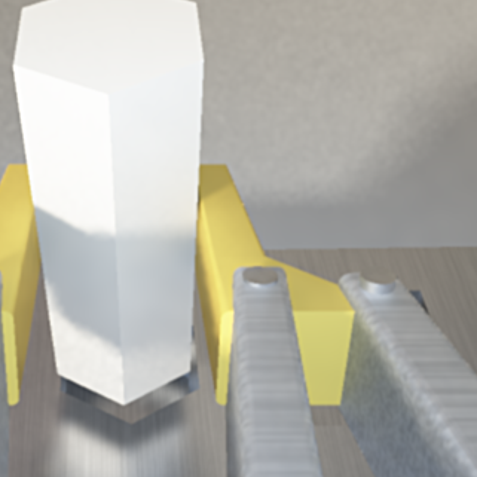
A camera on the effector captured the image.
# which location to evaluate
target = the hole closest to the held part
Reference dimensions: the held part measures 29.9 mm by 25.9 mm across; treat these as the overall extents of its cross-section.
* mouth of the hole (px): (129, 357)
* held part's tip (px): (123, 341)
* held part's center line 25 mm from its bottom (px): (119, 256)
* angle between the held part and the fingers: 73°
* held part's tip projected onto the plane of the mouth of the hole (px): (123, 368)
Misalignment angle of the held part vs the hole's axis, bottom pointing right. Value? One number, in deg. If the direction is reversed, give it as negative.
2
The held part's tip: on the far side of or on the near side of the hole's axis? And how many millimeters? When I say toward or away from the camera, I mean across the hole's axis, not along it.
2.9 mm to the near side
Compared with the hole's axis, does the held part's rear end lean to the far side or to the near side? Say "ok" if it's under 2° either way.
ok
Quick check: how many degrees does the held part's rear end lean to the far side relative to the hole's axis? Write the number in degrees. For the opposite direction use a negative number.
-1
